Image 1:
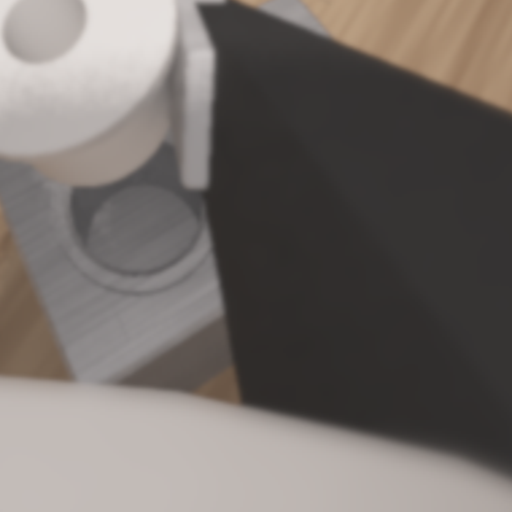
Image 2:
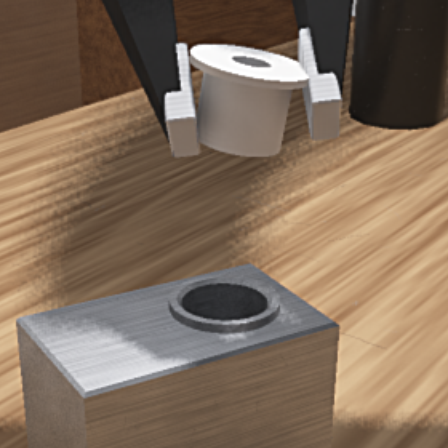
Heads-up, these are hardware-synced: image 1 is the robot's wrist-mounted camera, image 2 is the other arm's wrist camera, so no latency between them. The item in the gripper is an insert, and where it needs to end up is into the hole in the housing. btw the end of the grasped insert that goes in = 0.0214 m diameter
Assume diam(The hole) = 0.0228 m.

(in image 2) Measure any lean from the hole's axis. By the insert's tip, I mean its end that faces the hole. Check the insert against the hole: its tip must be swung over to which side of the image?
Right
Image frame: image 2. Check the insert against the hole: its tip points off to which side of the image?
Left
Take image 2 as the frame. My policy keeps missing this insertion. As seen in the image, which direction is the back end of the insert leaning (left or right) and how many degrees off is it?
Right, 9 degrees
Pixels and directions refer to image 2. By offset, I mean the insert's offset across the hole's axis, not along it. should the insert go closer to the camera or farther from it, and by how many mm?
closer to the camera, 2.3 mm
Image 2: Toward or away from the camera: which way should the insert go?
Toward the camera
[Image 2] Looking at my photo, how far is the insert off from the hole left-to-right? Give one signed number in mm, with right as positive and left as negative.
+2.5 mm
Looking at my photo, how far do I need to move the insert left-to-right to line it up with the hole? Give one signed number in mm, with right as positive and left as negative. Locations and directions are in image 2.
-2.5 mm
